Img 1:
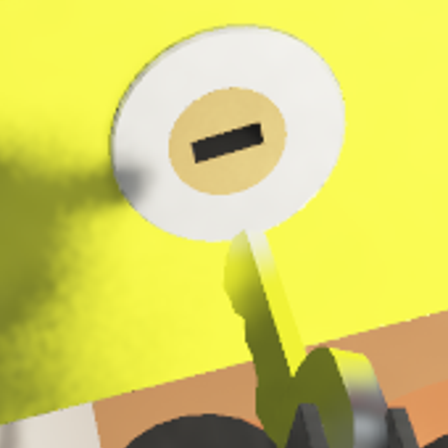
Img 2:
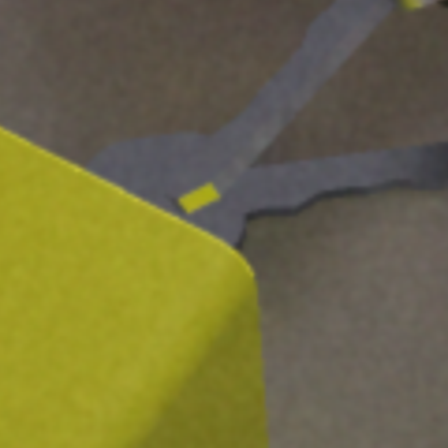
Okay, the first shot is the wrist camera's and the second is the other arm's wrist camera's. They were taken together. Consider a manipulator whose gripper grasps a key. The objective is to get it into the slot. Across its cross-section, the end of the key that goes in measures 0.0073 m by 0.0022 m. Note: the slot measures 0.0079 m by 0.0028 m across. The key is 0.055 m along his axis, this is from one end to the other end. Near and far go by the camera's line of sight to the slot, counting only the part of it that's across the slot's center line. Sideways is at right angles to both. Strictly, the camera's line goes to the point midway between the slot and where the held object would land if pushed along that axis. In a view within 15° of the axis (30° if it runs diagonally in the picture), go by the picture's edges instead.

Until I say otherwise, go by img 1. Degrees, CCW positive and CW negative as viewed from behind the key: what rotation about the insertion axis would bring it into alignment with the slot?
-58°

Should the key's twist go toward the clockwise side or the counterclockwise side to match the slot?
clockwise

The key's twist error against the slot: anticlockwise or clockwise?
The twist error is anticlockwise.

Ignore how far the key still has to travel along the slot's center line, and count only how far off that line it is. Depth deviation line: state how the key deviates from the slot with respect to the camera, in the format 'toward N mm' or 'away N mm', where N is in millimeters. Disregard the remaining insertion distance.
away 1.1 mm

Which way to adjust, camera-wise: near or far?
Near.

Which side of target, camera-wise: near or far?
Far.

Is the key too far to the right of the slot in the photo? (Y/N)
N

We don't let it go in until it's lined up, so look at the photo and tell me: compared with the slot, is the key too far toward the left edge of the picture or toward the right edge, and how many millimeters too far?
Toward the left edge, 0.8 mm

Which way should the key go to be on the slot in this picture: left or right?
right

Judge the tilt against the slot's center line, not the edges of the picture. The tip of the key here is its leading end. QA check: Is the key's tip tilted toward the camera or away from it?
The tip is tilted 7° away from the camera.

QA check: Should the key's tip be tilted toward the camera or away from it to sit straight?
The tip should be tilted 7° toward the camera.

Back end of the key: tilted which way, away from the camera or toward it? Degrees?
Toward the camera, 7°

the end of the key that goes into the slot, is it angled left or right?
left

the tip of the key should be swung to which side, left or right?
right
